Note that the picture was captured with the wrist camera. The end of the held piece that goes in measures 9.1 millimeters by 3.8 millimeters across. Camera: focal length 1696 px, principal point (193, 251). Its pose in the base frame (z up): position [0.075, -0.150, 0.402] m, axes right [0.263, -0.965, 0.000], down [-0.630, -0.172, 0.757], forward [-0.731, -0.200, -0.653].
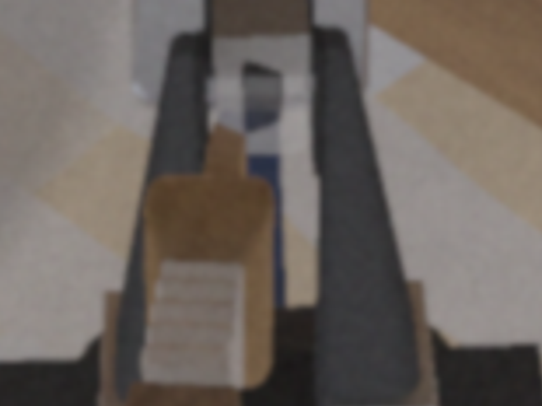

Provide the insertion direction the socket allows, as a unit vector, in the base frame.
[-0.19, -0.05, -0.98]
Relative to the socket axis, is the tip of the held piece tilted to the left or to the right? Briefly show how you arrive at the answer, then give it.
Tip at (229, 157)
30 mm back along its center line: (207, 296)
If it were straight, that would be at (233, 329)
The difference has a component of 25.0 px to the left
At about 10.08 px/mm, that's 25.0 / 10.08 = 2.5 mm
Its back end leans asin(2.5 / 30) = 5° that way, so its tip points to the right
Answer: right
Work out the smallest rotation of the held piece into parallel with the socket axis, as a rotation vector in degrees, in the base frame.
[7, -6, -1]
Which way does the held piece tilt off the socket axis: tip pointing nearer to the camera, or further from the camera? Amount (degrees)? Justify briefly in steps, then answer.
If it were straight, the held piece would be seen about 35° from end-on
It's seen about 28° from end-on
Its back end leans 35 - 28 = 7° nearer to the camera, so its tip points further from the camera
Answer: further, 7°
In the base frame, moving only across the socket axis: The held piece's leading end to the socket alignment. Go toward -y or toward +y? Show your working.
Move to the right ≈ 4.1 mm, along [0.31, -0.95, -0.01]
Move further from the camera ≈ 0.2 mm, along [-0.93, -0.31, 0.19]
y: 4.1 × -0.95 + 0.2 × -0.31 = -4.0 mm
Answer: -y
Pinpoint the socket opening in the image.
(262, 97)
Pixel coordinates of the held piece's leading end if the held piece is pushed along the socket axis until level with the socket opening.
(228, 97)
